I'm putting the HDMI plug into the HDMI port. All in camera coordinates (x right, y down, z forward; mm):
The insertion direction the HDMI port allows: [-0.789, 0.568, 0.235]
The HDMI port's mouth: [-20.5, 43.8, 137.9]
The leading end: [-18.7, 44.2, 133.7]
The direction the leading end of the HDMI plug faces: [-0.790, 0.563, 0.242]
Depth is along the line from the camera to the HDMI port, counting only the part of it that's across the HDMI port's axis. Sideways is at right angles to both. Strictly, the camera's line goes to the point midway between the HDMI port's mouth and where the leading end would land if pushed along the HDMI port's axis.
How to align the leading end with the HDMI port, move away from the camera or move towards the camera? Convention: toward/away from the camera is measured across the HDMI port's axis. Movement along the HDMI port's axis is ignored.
Away

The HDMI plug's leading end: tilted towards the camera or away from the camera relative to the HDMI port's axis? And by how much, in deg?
0 degrees

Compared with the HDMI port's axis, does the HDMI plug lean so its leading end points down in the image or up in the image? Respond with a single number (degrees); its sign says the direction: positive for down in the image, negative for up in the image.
0

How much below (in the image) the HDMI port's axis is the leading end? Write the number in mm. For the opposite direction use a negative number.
2.1
